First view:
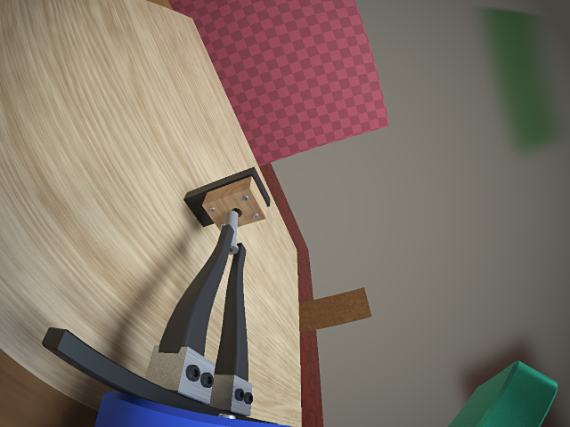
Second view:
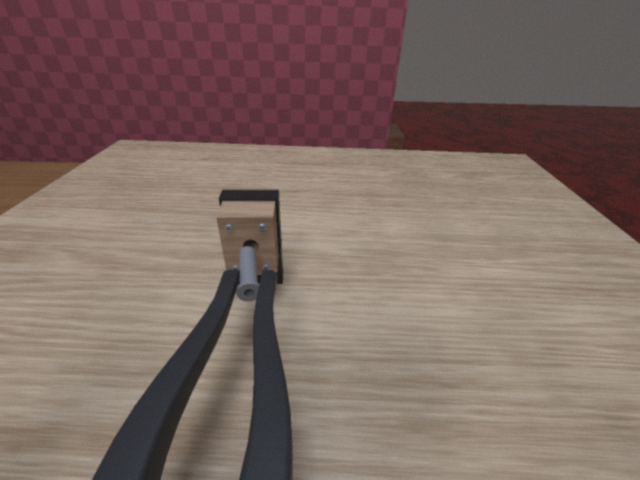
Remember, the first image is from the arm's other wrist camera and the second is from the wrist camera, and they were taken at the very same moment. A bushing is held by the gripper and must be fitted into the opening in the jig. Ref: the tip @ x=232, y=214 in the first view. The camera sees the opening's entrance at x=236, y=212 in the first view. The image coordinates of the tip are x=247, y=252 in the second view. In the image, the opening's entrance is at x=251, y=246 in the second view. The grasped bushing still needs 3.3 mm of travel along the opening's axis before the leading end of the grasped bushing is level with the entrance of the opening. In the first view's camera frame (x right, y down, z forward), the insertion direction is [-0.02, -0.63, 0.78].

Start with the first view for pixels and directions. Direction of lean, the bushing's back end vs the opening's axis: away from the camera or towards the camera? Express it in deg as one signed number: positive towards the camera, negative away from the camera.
-7
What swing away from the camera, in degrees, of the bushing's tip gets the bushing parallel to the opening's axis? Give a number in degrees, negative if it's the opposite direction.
+7
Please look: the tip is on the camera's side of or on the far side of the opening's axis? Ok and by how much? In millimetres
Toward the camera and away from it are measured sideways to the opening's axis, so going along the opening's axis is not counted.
0.3 mm to the camera's side
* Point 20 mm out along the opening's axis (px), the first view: x=232, y=232
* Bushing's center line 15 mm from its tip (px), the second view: x=248, y=271
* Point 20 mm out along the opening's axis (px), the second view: x=246, y=271
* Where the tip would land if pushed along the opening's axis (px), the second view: x=247, y=248
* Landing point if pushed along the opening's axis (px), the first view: x=233, y=211
